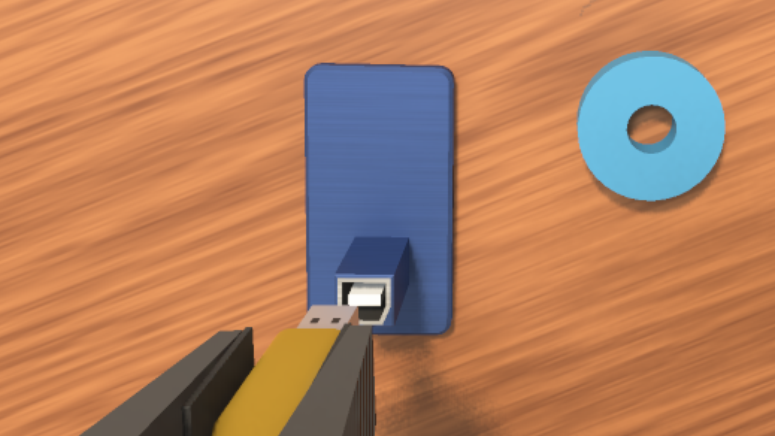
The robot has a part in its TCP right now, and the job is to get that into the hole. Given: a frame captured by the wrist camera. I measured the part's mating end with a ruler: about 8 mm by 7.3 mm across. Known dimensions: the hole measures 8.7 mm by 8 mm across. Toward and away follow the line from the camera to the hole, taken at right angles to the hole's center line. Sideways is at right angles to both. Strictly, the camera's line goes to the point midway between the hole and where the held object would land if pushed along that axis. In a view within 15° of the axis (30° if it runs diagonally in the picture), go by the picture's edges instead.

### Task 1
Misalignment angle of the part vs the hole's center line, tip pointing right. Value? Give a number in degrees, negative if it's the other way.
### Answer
+3
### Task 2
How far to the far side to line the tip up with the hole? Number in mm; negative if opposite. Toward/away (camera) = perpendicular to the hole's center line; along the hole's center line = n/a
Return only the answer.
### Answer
+6.2
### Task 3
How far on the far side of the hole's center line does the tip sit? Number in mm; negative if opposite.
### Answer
-6.2
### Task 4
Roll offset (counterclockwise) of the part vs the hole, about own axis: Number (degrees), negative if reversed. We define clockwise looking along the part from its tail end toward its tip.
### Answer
+3
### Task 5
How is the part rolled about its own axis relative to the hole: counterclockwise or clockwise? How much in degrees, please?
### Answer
Counterclockwise, 3°
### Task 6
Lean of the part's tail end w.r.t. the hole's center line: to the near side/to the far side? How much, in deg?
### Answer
Far side, 5°
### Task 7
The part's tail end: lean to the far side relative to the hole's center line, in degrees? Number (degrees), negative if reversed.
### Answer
+5
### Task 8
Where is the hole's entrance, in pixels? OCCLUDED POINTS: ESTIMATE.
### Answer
(364, 301)
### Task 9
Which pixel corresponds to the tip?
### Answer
(336, 323)
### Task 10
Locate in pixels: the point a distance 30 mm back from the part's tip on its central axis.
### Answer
(276, 425)
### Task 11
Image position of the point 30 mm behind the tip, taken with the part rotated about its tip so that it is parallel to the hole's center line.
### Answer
(292, 415)
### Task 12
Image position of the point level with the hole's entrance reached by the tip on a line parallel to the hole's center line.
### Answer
(363, 269)
